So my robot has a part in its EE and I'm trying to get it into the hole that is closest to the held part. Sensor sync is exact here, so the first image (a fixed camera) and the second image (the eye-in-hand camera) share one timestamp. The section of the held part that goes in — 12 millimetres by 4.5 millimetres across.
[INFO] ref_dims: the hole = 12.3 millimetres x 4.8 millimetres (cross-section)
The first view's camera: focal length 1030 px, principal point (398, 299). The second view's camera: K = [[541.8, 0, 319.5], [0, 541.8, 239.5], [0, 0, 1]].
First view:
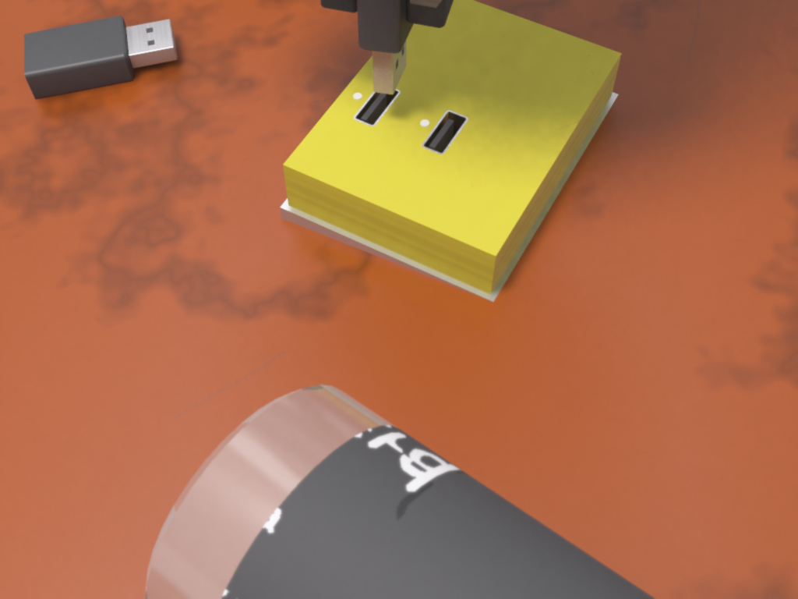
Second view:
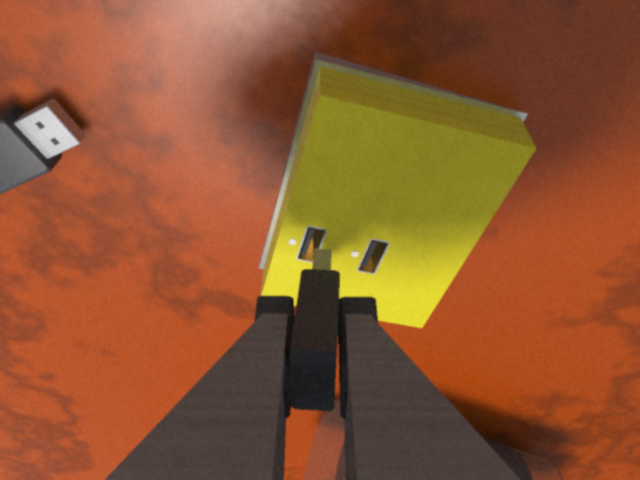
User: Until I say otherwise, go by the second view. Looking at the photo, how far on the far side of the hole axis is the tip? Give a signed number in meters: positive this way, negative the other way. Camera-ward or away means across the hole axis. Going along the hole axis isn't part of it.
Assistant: -0.0002
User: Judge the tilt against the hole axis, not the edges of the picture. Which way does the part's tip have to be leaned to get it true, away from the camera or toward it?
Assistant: Toward
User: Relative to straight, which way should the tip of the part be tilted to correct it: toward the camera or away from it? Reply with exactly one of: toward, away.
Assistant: toward
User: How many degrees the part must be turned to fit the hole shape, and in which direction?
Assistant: 14° clockwise
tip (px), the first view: (390, 78)
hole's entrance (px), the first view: (377, 104)
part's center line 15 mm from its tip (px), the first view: (389, 18)
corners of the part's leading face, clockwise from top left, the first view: (387, 62), (406, 65), (393, 95), (373, 92)
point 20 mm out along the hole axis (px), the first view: (375, 37)
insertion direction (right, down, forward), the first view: [0.00, 0.57, 0.82]
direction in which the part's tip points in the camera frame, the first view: [0.01, 0.69, 0.72]
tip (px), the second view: (322, 267)
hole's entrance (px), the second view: (311, 244)
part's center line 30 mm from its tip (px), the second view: (315, 352)
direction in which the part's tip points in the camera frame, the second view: [0.06, -0.56, 0.83]
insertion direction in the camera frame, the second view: [0.00, -0.68, 0.73]
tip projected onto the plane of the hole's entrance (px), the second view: (322, 244)
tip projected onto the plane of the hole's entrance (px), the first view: (390, 106)
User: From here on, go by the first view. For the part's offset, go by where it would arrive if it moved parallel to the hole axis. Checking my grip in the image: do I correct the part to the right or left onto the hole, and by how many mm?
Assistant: Left, 3.0 mm
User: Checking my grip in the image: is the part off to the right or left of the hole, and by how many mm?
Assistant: Right, 3.0 mm
